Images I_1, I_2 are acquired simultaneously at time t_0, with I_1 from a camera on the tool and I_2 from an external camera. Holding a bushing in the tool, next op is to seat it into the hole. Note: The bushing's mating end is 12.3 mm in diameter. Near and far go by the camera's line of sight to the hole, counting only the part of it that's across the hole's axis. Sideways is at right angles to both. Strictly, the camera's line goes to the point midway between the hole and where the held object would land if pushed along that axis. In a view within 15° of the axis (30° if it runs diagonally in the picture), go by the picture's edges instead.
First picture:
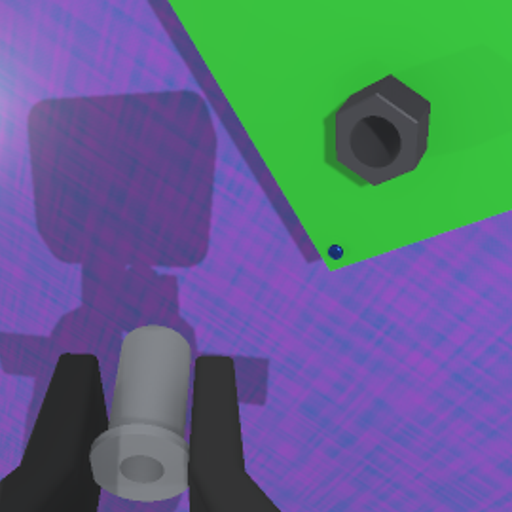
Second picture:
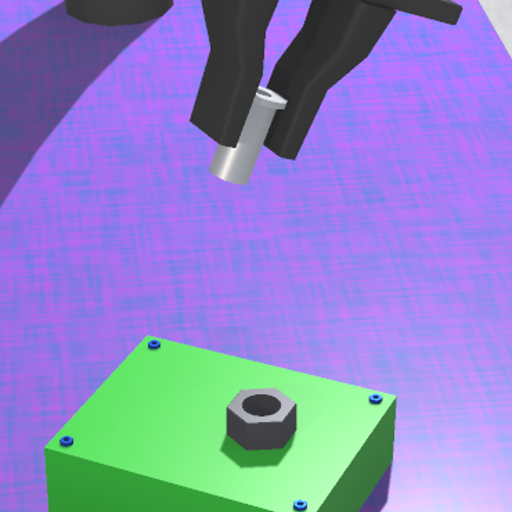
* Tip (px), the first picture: (156, 351)
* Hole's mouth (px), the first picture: (375, 142)
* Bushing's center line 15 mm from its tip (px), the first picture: (148, 413)
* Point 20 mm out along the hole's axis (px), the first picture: (347, 183)
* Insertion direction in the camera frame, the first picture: [0.42, -0.70, 0.59]
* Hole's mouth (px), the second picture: (261, 405)
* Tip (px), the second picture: (228, 176)
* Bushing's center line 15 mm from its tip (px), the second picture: (246, 129)
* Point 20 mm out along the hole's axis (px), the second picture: (262, 353)
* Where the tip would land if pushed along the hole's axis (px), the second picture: (228, 415)
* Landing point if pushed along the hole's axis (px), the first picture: (327, 131)

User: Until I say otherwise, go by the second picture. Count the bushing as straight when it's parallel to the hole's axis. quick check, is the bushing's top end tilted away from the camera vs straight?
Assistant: yes

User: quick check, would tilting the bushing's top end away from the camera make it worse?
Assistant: yes

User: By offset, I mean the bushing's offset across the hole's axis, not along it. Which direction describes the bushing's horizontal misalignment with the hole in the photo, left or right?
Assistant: Left

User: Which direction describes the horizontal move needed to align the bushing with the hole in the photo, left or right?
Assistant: Right

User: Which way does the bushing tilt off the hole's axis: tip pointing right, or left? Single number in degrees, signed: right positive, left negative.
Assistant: -20

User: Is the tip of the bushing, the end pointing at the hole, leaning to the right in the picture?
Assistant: No

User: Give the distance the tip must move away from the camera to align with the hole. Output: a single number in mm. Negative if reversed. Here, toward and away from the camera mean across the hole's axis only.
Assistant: 5.9

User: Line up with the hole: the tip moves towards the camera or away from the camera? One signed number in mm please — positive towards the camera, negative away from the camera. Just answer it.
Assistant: -5.9

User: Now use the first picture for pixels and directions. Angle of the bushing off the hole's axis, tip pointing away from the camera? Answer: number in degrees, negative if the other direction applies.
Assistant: 13

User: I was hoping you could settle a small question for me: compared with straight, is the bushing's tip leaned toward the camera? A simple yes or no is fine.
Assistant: No

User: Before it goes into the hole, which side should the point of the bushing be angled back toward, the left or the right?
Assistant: It should be angled back toward the right.

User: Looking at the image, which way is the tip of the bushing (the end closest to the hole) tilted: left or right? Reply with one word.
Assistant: left
